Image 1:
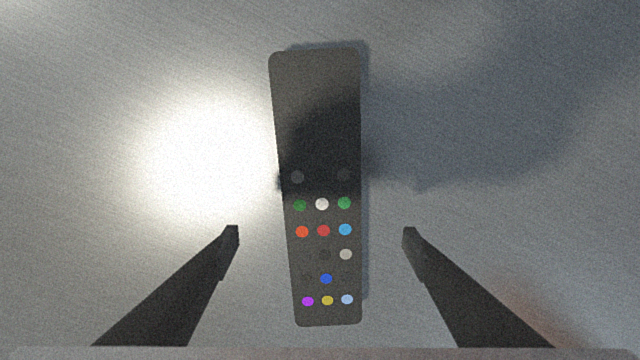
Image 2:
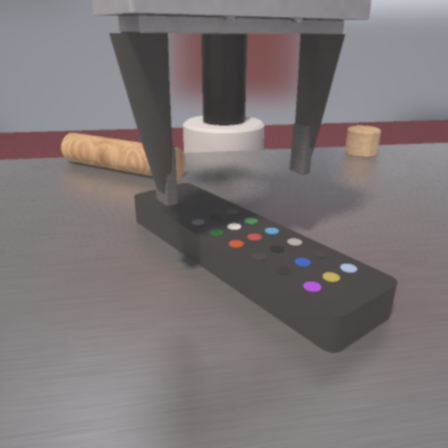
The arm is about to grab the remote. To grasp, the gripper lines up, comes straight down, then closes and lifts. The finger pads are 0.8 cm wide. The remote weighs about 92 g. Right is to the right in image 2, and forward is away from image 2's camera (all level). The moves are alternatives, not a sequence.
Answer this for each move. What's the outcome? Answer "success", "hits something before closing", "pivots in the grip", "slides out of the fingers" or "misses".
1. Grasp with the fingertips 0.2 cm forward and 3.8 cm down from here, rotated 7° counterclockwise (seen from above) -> success
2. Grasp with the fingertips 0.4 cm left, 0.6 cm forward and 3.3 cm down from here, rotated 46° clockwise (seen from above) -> hits something before closing
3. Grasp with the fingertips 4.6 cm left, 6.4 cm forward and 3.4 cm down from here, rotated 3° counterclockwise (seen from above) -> success
